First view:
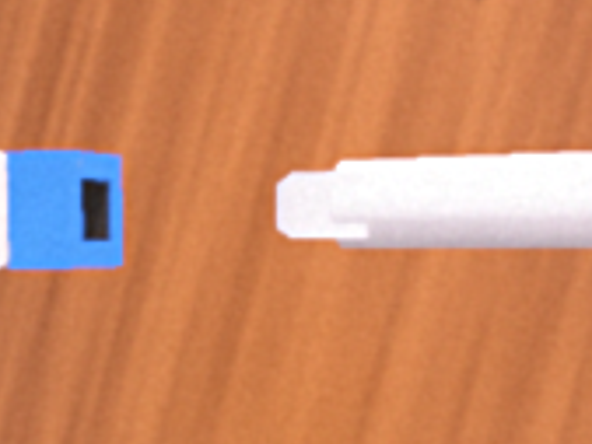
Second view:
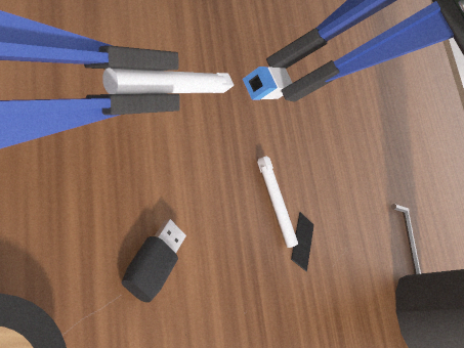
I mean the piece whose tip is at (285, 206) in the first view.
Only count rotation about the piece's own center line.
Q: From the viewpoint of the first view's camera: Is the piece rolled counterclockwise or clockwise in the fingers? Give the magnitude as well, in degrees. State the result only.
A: Counterclockwise, 29 degrees
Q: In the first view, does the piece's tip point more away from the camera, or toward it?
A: Away
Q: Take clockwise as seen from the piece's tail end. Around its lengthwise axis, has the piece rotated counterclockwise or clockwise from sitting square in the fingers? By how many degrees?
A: Counterclockwise, 29 degrees
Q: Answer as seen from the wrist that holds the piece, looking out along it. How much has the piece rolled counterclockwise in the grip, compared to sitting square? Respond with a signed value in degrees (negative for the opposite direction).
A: 29
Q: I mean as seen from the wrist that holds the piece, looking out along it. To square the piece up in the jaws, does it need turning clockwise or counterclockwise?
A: Clockwise
